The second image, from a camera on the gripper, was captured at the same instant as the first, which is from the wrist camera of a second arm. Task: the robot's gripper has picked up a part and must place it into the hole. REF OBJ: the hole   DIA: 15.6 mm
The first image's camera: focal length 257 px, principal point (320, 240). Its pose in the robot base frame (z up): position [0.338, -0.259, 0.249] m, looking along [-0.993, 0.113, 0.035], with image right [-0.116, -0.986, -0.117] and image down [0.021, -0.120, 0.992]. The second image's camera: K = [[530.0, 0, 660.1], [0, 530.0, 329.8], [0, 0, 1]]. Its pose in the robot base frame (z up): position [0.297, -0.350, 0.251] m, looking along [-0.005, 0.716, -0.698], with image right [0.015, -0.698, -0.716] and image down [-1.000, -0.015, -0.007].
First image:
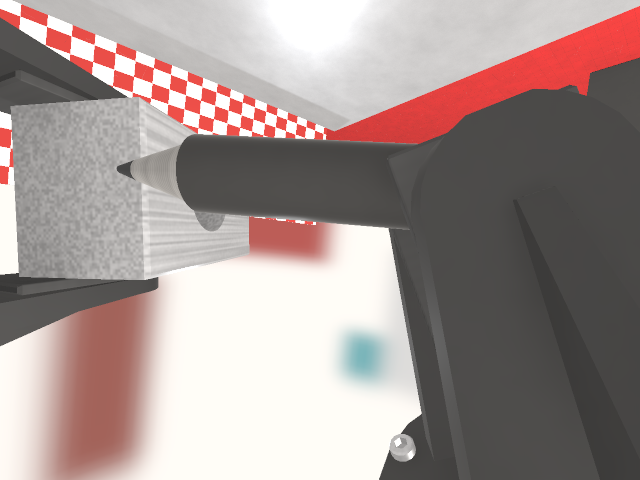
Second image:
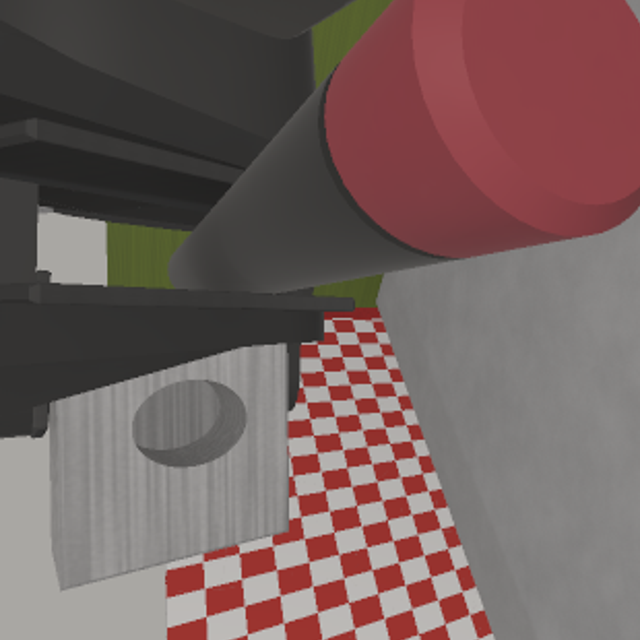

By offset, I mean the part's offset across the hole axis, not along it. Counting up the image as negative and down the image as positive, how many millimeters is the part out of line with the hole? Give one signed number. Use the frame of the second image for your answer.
-26.1 mm
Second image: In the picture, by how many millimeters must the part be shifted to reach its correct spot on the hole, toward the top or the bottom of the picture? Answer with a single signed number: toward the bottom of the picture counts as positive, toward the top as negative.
+26.1 mm
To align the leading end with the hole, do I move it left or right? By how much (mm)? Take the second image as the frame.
left, 1.5 mm
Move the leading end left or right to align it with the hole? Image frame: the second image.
left
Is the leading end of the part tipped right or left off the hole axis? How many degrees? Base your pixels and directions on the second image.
right, 5.1 degrees
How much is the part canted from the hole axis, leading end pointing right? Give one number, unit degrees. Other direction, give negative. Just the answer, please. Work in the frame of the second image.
5.1
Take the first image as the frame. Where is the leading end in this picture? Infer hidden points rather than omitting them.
(119, 169)
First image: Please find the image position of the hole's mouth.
(211, 199)
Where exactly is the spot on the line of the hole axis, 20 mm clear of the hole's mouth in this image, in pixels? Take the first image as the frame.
(290, 198)
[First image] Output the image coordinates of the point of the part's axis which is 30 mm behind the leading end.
(324, 182)
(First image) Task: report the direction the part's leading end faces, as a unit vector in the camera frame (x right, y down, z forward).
[-0.99, -0.09, 0.12]
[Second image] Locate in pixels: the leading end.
(202, 276)
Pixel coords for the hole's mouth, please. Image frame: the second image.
(192, 423)
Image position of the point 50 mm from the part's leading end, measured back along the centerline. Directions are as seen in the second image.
(254, 249)
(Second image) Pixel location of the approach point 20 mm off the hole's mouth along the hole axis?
(221, 438)
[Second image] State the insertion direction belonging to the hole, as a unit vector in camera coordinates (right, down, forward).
[-0.78, -0.01, 0.63]
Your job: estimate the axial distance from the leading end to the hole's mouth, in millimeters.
0.9 mm
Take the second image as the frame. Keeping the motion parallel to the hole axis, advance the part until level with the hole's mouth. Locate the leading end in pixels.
(201, 277)
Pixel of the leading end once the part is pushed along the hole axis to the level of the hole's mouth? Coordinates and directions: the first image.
(114, 169)
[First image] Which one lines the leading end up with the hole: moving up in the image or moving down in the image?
down
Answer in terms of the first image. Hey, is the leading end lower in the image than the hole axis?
no
